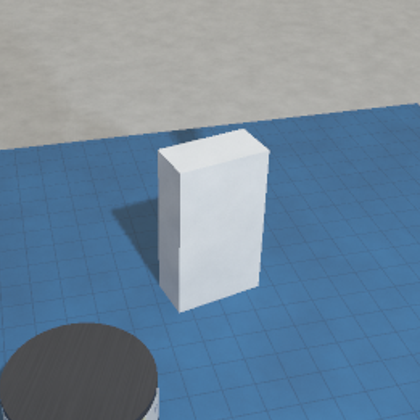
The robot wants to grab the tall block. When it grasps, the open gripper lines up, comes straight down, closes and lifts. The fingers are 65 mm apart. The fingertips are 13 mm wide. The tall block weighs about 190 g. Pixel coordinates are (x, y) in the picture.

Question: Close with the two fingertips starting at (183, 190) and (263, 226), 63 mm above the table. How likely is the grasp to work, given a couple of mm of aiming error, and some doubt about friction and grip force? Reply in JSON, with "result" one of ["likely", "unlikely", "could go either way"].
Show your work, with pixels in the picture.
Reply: Way in: clear.
The fingers overlap it by 46 mm from their tips.
Width at the pads: 40 mm
Once gripped, the pads press on it about 10° from head-on.
Weight: about 190 g
Center of mass: (211, 221), 9 mm horizontally from the middle of where it's gripped
The pads can hold that.
Answer: {"result": "likely"}
